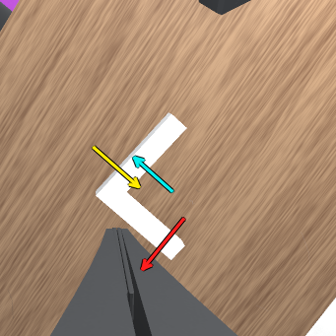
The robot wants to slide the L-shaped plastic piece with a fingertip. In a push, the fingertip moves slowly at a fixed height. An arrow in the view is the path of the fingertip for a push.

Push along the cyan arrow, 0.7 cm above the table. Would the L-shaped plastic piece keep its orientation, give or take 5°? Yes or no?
No
